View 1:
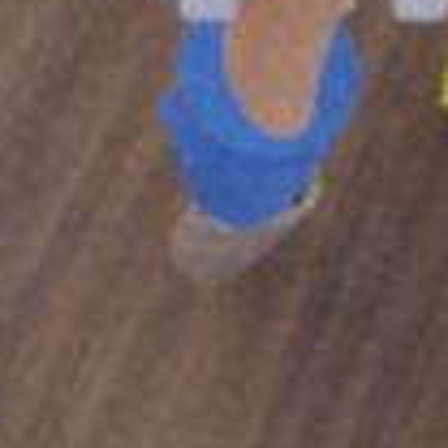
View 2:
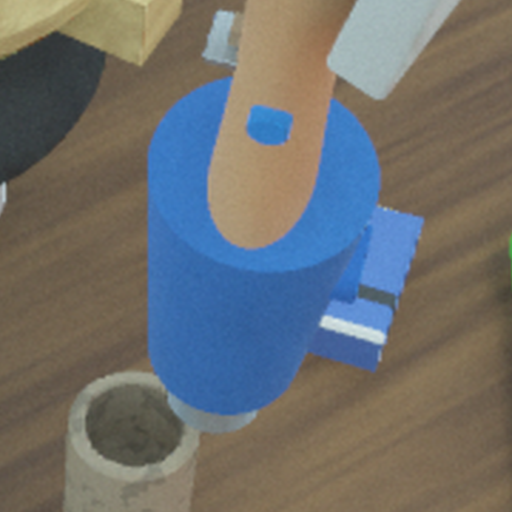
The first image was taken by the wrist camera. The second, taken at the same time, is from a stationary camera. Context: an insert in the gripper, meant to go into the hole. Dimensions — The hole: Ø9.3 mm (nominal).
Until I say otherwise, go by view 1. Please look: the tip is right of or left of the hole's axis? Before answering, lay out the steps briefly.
Tip at (234, 196), hole at (273, 175)
Gap along the axis ≈ 5.2 mm
Pushed straight in, it lands at (226, 205)
Its miss has a component of 46.4 px left
Scale that way ≈ 8.04 px/mm
Offset = 46.4 / 8.04 = 5.8 mm
So: left
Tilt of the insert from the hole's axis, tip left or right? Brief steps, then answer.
Tip at (234, 196)
50 mm back along its center line: (283, 18)
If it were straight, that would be at (331, 80)
The difference has a component of 47.0 px left
At about 10.83 px/mm, that's 47.0 / 10.83 = 4.3 mm
Its top leans asin(4.3 / 50) = 5° that way, so its tip points right
So: right
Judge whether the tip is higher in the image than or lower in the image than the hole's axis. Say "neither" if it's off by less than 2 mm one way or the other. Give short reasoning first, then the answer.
Tip at (234, 196), hole at (273, 175)
Gap along the axis ≈ 5.2 mm
Pushed straight in, it lands at (226, 205)
Its miss has a component of 32.2 px down in the image
Scale that way ≈ 7.97 px/mm
Offset = 32.2 / 7.97 = 4.0 mm
So: lower
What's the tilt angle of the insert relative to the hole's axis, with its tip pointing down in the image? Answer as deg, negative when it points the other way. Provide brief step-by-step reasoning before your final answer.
Tip at (234, 196)
50 mm back along its center line: (283, 18)
If it were straight, that would be at (331, 80)
The difference has a component of 59.6 px up in the image
At about 10.63 px/mm, that's 59.6 / 10.63 = 5.6 mm
Its top leans asin(5.6 / 50) = 6° that way, so its tip points down in the image
So: 6
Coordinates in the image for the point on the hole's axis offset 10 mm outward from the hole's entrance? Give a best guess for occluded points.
(290, 156)
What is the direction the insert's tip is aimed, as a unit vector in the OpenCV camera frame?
[-0.13, 0.29, 0.95]
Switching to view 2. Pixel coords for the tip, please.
(214, 390)
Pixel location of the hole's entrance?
(134, 423)
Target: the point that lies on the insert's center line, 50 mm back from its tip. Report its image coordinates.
(283, 81)
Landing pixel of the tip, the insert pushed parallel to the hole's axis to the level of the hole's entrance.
(209, 422)
